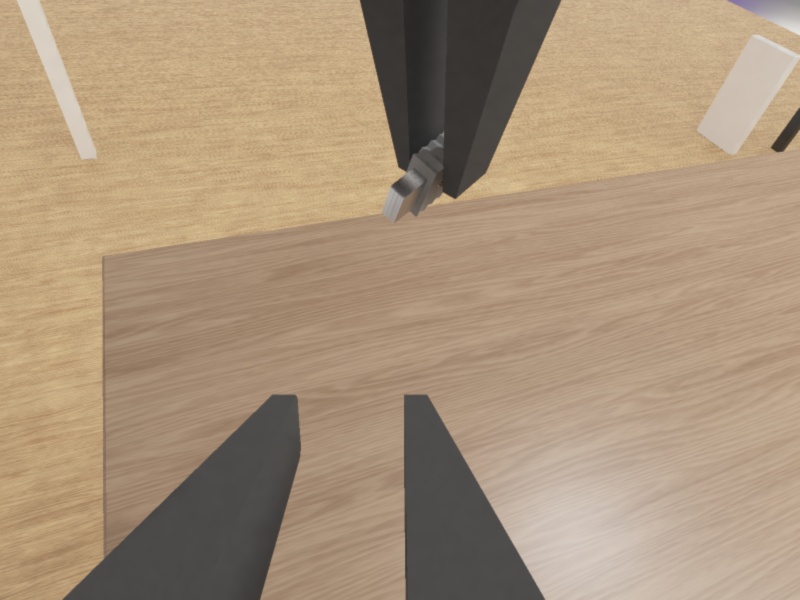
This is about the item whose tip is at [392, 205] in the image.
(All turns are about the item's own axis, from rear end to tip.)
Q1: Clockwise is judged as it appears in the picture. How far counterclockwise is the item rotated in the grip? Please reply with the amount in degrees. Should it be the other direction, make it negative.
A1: -18
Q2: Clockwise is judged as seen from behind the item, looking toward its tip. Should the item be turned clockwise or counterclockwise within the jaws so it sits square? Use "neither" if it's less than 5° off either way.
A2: clockwise
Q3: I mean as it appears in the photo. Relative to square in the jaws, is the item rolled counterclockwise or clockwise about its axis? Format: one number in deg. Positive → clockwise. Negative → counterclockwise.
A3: +18
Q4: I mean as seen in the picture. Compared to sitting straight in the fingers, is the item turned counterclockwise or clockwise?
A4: clockwise
